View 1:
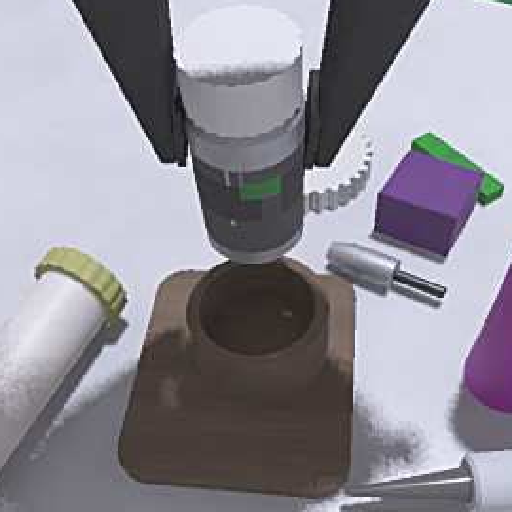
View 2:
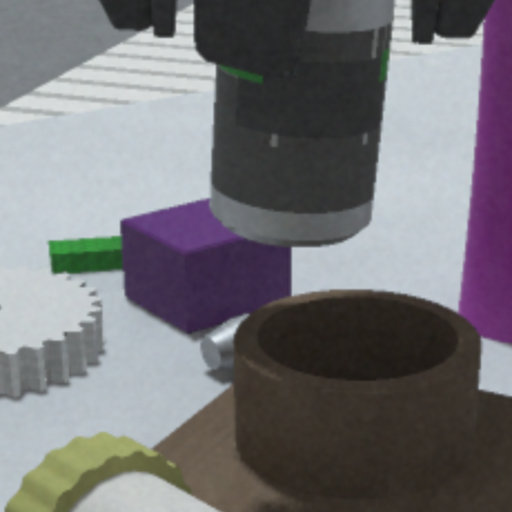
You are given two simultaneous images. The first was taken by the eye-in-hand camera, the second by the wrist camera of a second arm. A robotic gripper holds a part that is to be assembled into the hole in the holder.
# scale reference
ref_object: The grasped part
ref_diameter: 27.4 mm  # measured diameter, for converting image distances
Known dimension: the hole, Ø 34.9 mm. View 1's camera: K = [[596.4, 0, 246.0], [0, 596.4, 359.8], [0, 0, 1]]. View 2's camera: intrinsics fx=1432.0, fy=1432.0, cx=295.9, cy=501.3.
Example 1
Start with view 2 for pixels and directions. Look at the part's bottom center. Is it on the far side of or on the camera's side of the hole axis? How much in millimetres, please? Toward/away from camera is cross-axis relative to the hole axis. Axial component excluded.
5.3 mm to the far side
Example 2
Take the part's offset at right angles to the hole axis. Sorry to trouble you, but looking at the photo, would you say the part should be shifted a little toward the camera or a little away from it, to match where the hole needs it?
toward
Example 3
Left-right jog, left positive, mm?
-11.8 mm
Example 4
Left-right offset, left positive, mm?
11.8 mm
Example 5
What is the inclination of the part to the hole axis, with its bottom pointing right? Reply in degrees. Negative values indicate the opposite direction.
-4
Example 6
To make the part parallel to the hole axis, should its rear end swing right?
No
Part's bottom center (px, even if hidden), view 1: [255, 229]
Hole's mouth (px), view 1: [256, 306]
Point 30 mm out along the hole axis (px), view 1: [247, 234]
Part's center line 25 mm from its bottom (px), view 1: [248, 161]
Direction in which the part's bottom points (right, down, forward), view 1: [0.08, 0.47, 0.88]
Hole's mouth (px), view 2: [357, 336]
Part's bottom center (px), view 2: [289, 221]
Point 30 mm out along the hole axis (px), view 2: [362, 166]
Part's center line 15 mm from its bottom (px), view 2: [296, 134]
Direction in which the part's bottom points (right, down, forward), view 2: [-0.08, 0.85, 0.52]
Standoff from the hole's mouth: 18.6 mm
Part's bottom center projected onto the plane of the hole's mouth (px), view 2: [289, 322]
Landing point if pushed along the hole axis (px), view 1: [260, 272]
